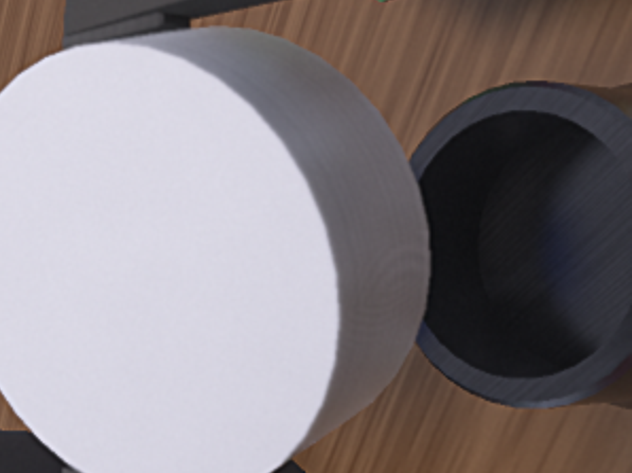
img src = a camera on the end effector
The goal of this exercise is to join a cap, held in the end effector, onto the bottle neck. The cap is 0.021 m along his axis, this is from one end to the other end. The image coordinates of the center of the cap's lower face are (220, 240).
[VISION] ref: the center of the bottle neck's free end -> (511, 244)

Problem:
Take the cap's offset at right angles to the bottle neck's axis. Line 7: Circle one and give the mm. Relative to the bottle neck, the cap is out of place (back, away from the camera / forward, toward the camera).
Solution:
Back, away from the camera, 1 mm
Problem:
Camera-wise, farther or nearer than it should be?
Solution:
Farther
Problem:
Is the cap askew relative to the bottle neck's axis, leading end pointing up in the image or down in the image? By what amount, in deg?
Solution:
Up, 12.7°
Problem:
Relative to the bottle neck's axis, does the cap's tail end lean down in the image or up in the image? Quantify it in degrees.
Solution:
Down, 12.7°
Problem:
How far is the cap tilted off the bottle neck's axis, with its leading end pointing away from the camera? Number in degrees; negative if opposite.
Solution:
17.0
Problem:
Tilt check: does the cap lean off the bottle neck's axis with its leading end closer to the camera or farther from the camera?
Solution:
Farther
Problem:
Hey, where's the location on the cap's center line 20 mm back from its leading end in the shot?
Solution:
(123, 278)
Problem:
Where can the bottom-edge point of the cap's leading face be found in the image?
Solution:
(243, 439)
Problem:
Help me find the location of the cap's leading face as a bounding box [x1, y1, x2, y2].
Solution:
[58, 26, 429, 440]
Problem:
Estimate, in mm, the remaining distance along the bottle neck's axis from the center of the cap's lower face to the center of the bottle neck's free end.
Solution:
53 mm
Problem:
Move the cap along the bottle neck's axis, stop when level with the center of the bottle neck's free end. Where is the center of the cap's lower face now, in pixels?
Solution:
(506, 242)
